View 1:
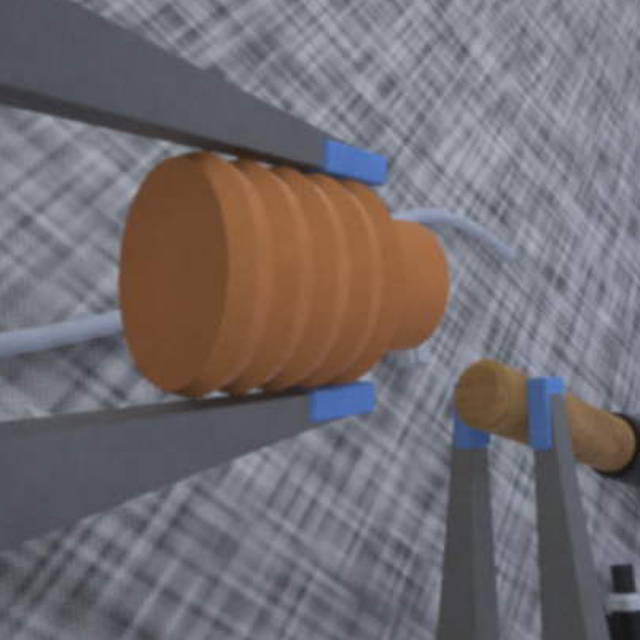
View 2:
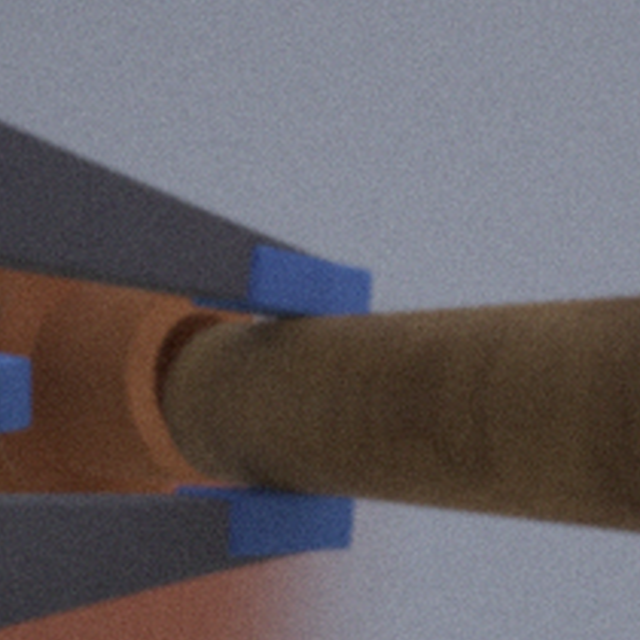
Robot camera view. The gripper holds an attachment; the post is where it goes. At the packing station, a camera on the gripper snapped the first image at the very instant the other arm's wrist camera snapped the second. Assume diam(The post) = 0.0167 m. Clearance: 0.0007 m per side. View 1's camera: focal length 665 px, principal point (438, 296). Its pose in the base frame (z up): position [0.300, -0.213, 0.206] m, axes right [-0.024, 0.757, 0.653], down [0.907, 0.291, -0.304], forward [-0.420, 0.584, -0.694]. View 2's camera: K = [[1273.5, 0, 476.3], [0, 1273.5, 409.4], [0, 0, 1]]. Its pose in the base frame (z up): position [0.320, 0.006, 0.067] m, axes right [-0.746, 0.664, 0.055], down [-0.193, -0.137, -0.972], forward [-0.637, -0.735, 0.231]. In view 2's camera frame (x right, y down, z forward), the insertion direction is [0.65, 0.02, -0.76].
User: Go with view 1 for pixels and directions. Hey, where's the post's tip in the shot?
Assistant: (475, 390)
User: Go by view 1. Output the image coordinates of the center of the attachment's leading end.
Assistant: (401, 285)
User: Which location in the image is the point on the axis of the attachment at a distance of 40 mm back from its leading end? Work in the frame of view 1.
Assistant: (224, 276)
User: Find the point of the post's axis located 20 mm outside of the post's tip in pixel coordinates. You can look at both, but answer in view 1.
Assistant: (419, 368)
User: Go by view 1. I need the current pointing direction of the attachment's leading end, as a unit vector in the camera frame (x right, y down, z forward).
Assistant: [0.67, 0.02, 0.74]
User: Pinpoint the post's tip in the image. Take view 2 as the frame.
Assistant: (228, 402)
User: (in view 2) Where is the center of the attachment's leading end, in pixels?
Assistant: (204, 381)
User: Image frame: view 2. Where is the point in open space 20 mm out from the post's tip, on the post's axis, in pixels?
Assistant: (142, 400)
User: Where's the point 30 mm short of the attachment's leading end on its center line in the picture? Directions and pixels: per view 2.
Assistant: (49, 381)
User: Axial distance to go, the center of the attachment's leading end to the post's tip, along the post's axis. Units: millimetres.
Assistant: 31.9 mm
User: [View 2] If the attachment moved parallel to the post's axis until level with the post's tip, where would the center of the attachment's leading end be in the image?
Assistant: (342, 381)
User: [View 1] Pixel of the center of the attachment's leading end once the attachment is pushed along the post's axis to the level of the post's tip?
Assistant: (493, 332)
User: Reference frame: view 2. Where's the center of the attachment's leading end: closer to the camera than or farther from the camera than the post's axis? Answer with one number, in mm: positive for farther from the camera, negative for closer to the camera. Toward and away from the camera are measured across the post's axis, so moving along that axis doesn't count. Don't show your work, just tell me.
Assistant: +14.3
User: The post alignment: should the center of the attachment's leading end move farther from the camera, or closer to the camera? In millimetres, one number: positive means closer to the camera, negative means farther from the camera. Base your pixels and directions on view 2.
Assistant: +14.3
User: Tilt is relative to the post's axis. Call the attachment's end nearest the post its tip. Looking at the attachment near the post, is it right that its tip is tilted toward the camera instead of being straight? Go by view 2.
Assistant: No
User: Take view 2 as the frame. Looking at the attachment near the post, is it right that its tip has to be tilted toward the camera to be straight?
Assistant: Yes
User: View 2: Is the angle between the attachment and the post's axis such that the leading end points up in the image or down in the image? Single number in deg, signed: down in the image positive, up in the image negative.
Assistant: 0
